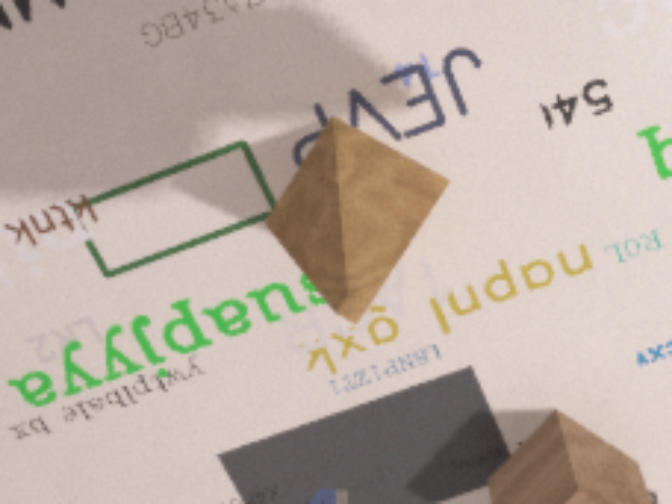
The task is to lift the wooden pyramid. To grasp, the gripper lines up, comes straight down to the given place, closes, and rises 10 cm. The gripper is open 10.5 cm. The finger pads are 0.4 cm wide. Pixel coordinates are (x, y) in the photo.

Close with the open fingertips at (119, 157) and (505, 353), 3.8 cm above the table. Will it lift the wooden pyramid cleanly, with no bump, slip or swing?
Yes.
